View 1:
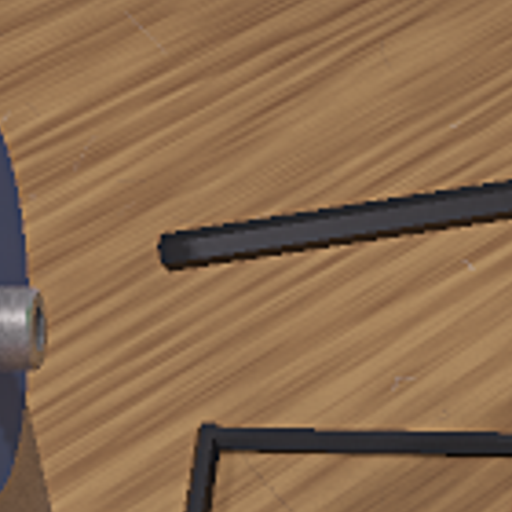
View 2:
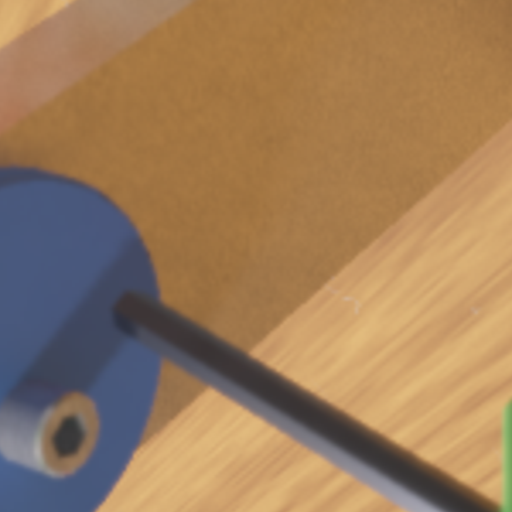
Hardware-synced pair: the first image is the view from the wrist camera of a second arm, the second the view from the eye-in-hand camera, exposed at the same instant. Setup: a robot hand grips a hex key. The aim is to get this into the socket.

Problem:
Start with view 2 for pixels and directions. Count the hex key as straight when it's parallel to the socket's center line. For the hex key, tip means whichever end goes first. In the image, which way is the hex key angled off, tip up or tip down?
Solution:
Tip up
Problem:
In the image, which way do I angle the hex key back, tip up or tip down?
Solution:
Tip down
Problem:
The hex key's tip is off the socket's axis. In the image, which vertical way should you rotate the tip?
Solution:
Down
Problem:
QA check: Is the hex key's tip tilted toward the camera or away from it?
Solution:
The tip is tilted 8° away from the camera.
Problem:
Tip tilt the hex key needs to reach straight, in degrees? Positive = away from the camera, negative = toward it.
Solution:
-8°
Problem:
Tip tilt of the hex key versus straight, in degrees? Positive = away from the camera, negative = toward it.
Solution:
+8°
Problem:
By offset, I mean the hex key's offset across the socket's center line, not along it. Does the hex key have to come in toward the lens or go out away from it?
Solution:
out
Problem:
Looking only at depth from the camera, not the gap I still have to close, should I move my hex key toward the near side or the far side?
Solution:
Toward the far side.
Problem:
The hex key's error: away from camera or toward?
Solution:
Toward the camera.
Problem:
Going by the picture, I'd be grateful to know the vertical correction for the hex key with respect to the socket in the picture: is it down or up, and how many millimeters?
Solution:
Down, 13 mm
